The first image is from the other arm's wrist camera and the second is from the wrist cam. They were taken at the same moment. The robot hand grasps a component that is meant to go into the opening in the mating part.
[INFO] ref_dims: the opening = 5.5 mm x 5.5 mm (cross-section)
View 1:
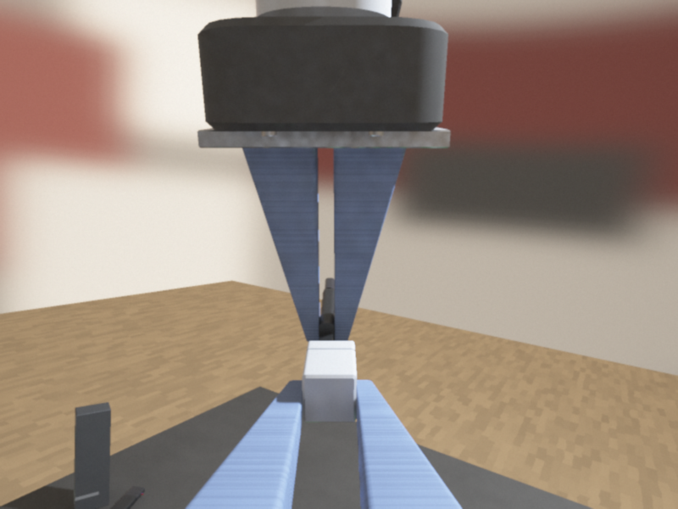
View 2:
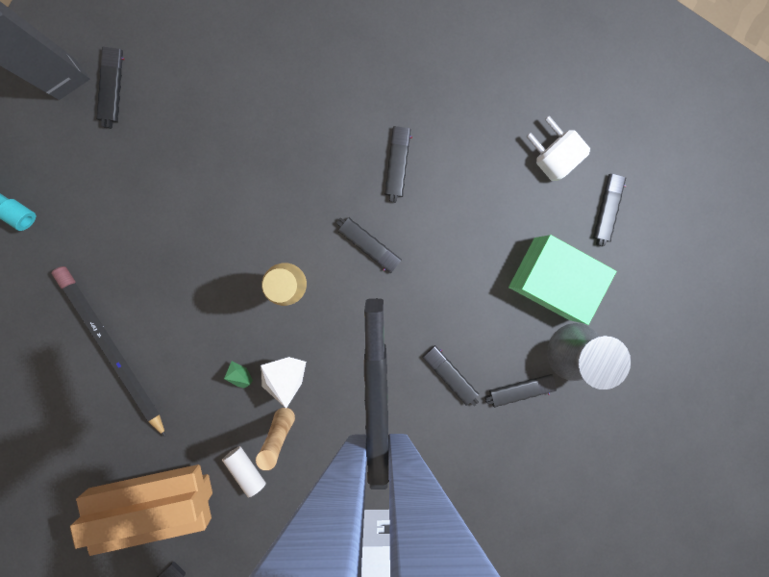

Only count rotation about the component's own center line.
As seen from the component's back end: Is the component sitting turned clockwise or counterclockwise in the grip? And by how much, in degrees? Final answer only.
0°
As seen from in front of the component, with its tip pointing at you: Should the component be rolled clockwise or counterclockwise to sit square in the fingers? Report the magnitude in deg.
0°
